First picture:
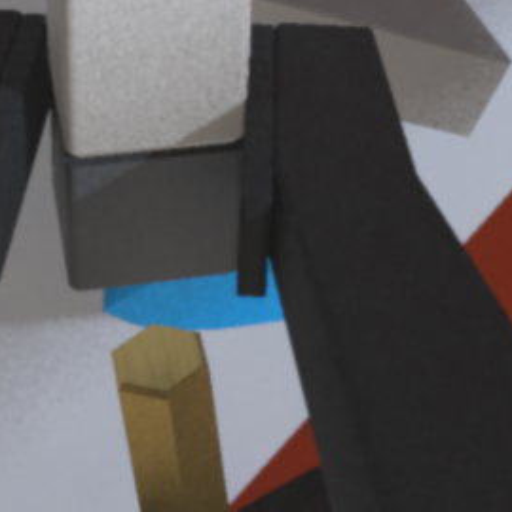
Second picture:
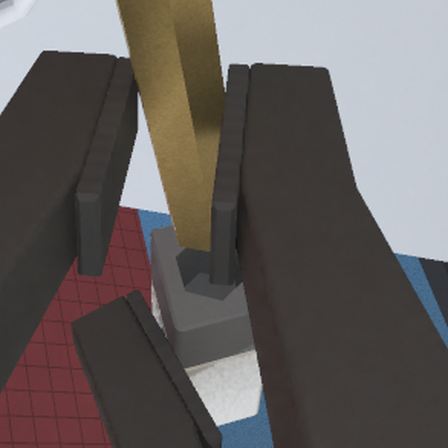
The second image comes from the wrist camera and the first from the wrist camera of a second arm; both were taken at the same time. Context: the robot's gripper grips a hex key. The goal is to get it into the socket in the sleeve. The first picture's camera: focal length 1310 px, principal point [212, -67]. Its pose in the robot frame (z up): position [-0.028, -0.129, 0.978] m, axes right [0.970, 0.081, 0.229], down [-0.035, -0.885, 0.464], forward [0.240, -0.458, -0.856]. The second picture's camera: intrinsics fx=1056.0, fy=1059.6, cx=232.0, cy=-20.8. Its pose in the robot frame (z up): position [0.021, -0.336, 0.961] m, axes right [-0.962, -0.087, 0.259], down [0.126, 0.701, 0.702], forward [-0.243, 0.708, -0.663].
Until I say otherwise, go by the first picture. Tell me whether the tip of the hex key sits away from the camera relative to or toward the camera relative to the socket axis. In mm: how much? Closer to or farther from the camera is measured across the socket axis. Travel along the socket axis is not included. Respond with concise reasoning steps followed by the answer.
The first picture: tip at [158, 356], socket at [141, 224]
The second picture: tip at [206, 221], socket at [212, 266]
Let g be the gap along the axis, d the offset away from the first picture's camera, and s the offset to the right in the first picture
s ≈ 1.6 mm
In the first picture it looks 11.8 mm out along the axis: 0.77 g - 0.63 d + 0.01 s = 11.8
In the second picture it looks 5.4 mm out along the axis: 0.46 g + 0.78 d - 0.43 s = 5.4
Solving: g = 14.6 mm, d = -0.8 mm
Final answer: toward, 0.8 mm
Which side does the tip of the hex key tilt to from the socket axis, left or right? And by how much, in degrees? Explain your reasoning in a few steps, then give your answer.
Tip at [158, 356]
20 mm back along its center line: [183, 504]
If it were straight, that would be at [157, 507]
The difference has a component of 26.0 px right
At about 10.12 px/mm, that's 26.0 / 10.12 = 2.6 mm
Its rear end leans asin(2.6 / 20) = 7° that way, so its tip points left
Final answer: left, 7°
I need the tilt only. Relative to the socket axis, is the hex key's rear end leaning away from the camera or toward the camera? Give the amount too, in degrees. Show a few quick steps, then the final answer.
Tip at [158, 356]
20 mm back along its center line: [183, 504]
If it were straight, that would be at [157, 507]
The difference has a component of 1.9 px away from the camera
At about 8.5 px/mm, that's 1.9 / 8.5 = 0.2 mm
Its rear end leans asin(0.2 / 20) = 1° that way, so its tip points toward the camera
Final answer: away, 1°
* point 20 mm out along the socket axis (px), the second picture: [217, 189]
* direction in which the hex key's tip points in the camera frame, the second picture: [0.08, 0.64, 0.76]
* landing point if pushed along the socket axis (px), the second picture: [204, 275]
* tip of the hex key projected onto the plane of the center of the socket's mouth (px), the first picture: [160, 230]
